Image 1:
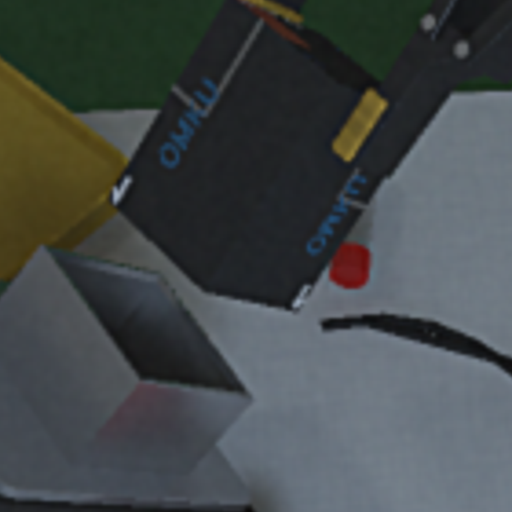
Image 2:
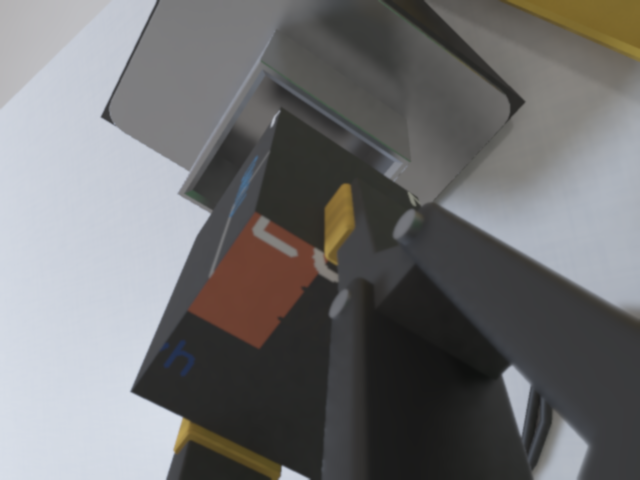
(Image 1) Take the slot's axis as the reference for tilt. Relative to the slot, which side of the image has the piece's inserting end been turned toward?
Right
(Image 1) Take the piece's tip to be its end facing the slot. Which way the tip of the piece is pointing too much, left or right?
It points too much to the right.
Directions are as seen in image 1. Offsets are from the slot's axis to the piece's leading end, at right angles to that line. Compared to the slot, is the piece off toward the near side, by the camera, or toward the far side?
Toward the far side, 8 mm.
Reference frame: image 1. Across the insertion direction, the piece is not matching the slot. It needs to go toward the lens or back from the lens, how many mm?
Toward the lens, 8 mm.
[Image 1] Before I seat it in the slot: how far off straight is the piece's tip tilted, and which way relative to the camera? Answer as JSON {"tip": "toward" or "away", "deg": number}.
{"tip": "toward", "deg": 4}
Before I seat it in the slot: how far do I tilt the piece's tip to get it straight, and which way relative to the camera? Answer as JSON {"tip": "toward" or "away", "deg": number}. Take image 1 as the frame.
{"tip": "away", "deg": 4}
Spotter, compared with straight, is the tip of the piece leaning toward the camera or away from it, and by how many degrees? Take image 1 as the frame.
Toward the camera, 4°
